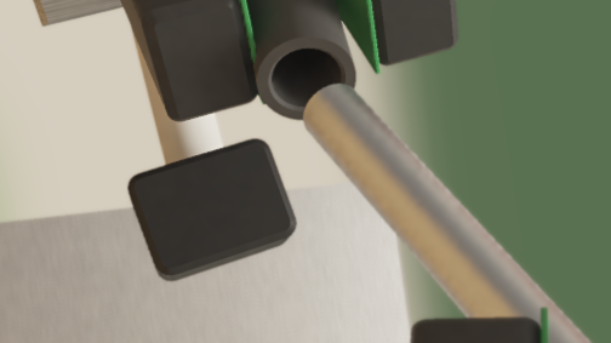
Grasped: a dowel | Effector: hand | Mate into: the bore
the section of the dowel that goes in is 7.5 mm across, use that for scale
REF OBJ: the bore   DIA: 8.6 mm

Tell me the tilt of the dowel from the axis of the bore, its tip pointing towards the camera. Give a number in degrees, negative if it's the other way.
3

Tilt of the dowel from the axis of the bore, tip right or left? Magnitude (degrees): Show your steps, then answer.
Tip at (331, 111)
30 mm back along its center line: (465, 260)
If it were straight, that would be at (376, 282)
The difference has a component of 91.8 px right
At about 9.76 px/mm, that's 91.8 / 9.76 = 9.4 mm
Its tail end leans asin(9.4 / 30) = 18° that way, so its tip points left
So: 18° left

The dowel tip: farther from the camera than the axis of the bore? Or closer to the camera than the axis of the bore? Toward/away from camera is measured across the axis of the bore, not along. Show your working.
Tip at (331, 111), bore at (307, 80)
Gap along the axis ≈ 8.6 mm
Pushed straight in, it lands at (321, 71)
Its miss has a component of 5.5 px closer to the camera
Scale that way ≈ 6.87 px/mm
Offset = 5.5 / 6.87 = 0.8 mm
So: Closer

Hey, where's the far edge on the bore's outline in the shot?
(314, 107)

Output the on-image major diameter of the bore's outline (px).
70

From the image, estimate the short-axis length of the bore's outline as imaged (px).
58

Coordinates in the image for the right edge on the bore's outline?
(341, 72)

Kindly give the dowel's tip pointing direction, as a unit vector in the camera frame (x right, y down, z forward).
[-0.56, -0.60, 0.57]

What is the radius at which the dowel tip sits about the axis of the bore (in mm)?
2.1
